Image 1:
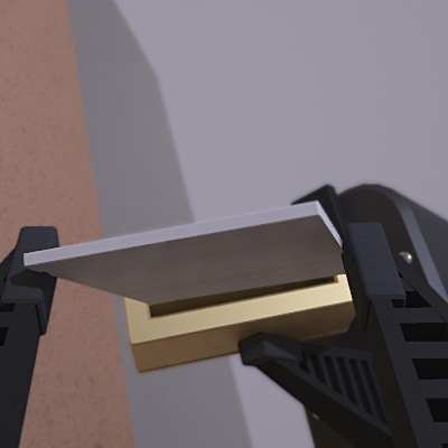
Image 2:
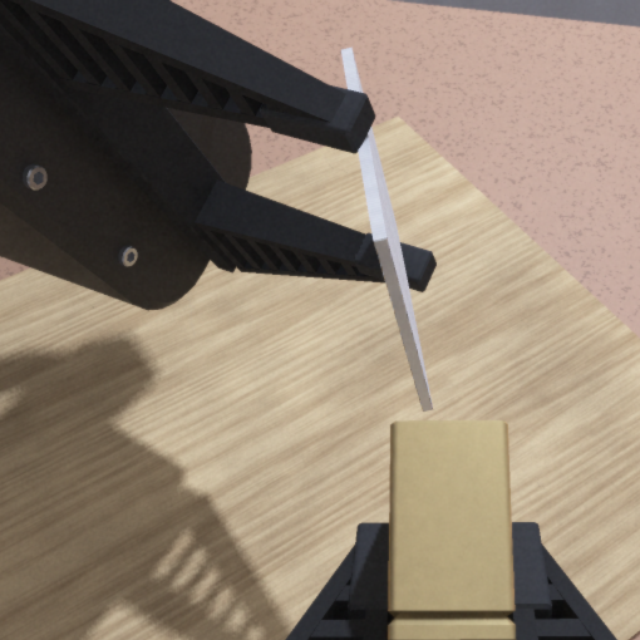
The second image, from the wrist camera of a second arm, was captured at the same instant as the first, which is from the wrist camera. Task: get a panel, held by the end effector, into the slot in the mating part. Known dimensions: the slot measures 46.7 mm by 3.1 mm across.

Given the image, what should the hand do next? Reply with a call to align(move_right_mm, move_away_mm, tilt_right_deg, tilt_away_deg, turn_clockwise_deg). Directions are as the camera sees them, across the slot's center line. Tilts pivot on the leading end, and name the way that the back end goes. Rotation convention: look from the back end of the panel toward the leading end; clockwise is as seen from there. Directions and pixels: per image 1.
align(-1.1, 6.6, 14, 16, -7)
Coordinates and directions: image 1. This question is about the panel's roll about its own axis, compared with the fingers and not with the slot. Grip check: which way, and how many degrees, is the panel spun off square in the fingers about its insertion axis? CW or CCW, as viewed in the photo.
CCW 6°
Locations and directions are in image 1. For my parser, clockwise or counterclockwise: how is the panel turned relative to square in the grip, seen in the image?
counterclockwise
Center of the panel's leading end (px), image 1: (249, 284)
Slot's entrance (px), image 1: (242, 292)
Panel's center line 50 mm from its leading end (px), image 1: (175, 242)
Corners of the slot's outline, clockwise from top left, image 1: (148, 304), (332, 269), (335, 280), (150, 316)
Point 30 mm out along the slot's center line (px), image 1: (250, 242)
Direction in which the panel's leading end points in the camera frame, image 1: [0.30, 0.34, 0.89]
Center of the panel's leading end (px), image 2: (407, 336)
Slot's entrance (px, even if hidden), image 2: (447, 470)
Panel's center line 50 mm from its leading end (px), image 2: (374, 160)
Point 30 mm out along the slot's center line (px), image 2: (445, 300)
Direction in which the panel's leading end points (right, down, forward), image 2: [0.15, 0.77, -0.62]
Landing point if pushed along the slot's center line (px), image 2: (406, 472)
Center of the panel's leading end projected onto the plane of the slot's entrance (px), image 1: (243, 319)
